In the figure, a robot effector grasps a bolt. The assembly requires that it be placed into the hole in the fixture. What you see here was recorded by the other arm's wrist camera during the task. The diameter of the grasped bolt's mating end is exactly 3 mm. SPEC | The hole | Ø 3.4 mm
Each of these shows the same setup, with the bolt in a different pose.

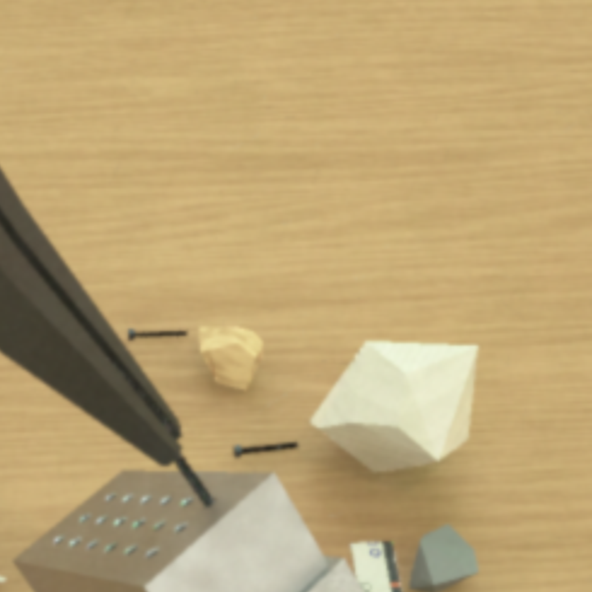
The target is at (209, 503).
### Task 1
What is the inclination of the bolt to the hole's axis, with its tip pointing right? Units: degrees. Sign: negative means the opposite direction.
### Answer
+3
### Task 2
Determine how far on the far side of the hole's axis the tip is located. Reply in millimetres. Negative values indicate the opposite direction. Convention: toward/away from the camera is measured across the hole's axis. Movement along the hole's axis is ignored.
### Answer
0
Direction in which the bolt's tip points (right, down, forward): [0.51, 0.71, 0.48]

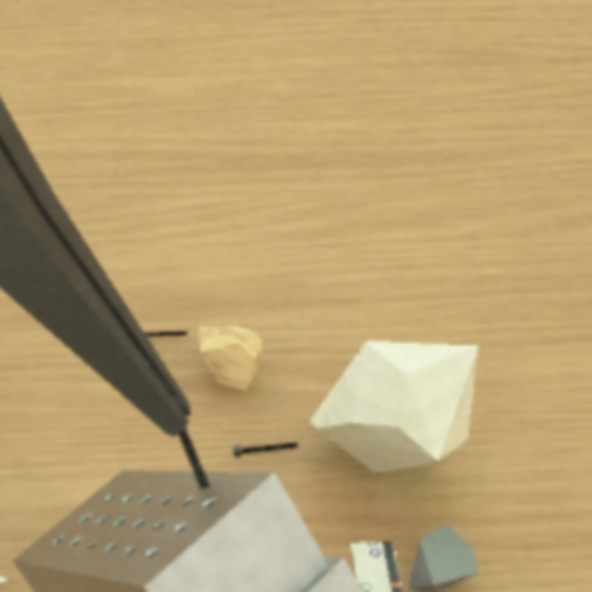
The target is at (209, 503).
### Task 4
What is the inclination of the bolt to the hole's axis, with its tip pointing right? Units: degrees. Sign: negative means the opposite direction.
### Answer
-9
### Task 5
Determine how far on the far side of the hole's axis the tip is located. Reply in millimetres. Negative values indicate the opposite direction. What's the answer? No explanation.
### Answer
+10
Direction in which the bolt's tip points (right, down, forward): [0.37, 0.87, 0.31]
